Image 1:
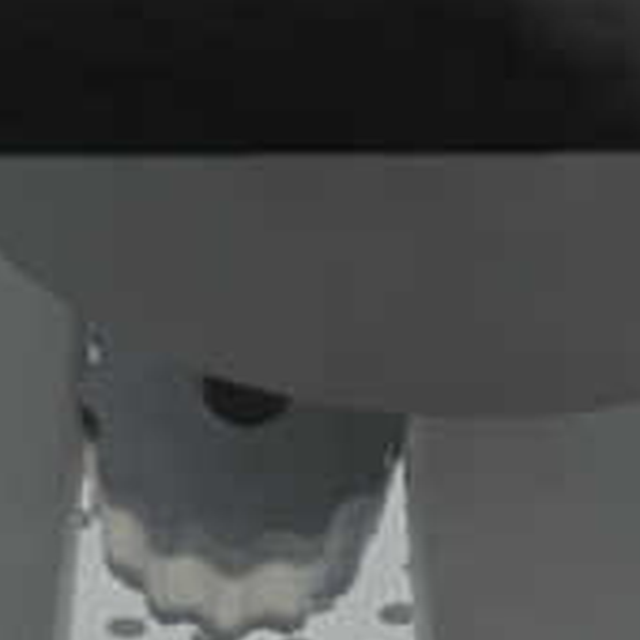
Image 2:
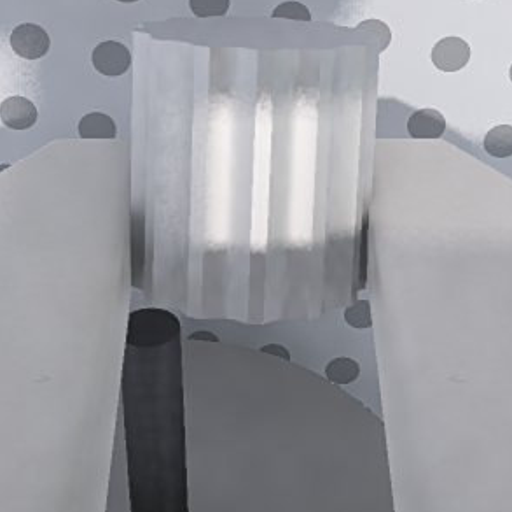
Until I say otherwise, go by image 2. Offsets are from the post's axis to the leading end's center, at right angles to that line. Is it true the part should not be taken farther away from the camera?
Yes

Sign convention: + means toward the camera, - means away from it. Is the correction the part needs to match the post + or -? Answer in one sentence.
The correction is +.

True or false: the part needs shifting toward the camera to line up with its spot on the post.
True

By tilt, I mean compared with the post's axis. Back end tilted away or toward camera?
away

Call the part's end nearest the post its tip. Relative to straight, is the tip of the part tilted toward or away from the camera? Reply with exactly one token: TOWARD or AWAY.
TOWARD

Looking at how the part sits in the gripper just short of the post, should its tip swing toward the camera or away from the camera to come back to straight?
Its tip should swing 16° away from the camera.

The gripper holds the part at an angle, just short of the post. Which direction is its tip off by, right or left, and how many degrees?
Left, 4 degrees

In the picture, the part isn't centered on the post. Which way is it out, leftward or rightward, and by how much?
Rightward, 8.1 mm

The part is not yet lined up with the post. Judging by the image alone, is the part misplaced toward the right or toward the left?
Toward the right

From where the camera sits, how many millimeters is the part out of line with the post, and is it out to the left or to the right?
8.1 mm, to the right
